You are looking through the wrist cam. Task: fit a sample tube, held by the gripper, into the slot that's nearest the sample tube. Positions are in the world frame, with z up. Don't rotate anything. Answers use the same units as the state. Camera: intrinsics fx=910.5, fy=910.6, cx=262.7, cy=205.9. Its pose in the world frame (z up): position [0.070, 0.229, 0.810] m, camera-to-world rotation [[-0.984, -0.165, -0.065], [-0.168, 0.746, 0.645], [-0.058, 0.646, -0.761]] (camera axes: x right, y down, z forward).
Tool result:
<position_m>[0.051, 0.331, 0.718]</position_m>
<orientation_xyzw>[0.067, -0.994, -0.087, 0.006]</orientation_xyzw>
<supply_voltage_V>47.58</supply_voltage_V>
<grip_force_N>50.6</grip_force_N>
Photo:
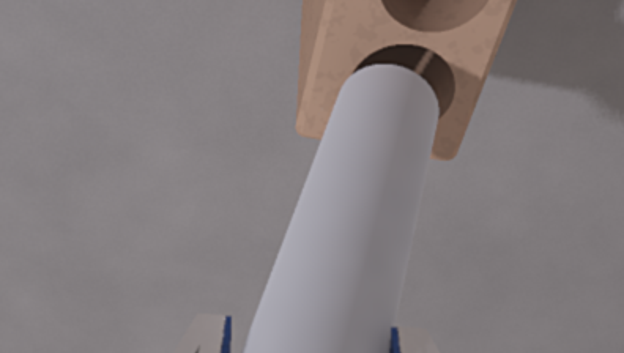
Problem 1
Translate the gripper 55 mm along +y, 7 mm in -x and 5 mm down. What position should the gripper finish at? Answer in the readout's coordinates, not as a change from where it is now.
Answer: [0.044, 0.386, 0.713]
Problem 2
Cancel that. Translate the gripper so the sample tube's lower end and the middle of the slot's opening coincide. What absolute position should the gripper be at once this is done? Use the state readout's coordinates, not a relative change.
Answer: [0.047, 0.332, 0.710]
